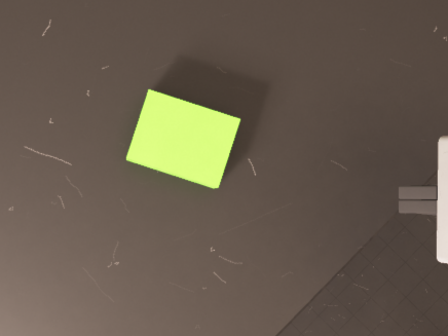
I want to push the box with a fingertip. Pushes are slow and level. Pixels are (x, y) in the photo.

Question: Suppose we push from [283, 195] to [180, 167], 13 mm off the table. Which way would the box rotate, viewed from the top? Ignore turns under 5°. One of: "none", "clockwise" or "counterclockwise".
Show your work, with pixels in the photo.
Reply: In the photo, it goes mostly left.
The center of mass is at [182, 140].
The push's line passes below the center of mass.
Pushing left, below the center of mass, turns it clockwise.
Answer: clockwise
